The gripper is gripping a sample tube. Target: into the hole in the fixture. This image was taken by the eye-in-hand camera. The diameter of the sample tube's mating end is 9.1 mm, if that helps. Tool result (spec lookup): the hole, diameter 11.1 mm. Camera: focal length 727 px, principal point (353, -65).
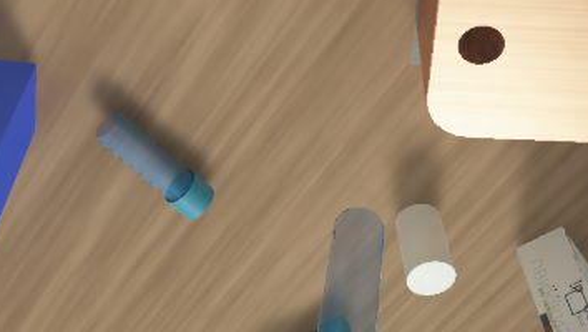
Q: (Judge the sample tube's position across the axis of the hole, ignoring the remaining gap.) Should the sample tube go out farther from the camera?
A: No

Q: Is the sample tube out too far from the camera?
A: Yes

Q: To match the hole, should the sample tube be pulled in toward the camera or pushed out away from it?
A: Pulled in

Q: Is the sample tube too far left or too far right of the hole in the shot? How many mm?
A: Left, 29.1 mm

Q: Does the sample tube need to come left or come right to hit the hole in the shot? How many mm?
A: Right, 29.1 mm

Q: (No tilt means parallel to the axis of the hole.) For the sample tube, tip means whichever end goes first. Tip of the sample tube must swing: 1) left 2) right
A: 1

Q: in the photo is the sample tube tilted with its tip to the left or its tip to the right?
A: right

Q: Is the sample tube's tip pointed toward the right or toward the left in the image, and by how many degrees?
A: Toward the right, 6°
